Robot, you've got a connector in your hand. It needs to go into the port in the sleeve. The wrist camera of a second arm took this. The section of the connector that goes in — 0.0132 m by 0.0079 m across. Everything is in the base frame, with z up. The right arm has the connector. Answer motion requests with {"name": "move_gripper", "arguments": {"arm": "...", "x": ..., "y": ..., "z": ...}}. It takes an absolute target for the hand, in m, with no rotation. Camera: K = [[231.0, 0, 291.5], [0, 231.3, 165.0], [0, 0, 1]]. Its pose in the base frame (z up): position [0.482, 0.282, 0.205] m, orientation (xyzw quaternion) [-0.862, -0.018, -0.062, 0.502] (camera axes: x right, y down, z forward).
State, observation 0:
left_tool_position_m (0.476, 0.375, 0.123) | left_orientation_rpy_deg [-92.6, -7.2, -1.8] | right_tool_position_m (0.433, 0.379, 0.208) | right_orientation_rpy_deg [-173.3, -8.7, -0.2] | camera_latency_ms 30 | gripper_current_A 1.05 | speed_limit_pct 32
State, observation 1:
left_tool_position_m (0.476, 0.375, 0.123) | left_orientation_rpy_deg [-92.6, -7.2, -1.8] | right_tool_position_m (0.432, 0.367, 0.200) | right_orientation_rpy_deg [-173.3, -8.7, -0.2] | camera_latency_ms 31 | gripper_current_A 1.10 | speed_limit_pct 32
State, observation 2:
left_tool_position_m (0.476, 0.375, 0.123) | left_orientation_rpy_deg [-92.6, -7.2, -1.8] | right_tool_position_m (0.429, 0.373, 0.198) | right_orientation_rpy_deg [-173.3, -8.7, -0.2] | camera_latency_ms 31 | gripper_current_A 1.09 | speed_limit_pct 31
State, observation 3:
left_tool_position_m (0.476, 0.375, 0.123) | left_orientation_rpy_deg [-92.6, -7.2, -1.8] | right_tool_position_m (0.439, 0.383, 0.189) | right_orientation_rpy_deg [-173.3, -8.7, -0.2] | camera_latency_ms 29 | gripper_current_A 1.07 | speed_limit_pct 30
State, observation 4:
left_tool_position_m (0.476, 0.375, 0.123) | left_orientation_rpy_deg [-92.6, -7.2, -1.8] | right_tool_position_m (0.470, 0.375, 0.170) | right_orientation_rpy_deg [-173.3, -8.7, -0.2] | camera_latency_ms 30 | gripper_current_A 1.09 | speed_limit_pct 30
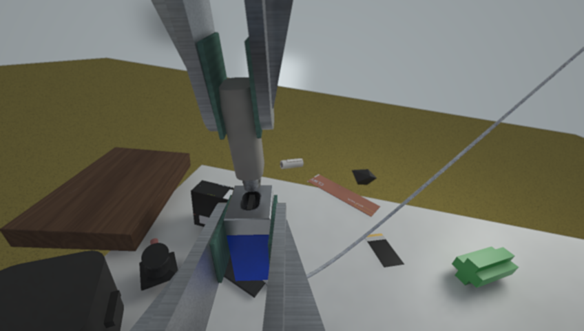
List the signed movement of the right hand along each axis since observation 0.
(0.037, -0.004, -0.038)

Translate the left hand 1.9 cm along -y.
{"name": "move_gripper", "arguments": {"arm": "left", "x": 0.476, "y": 0.356, "z": 0.123}}
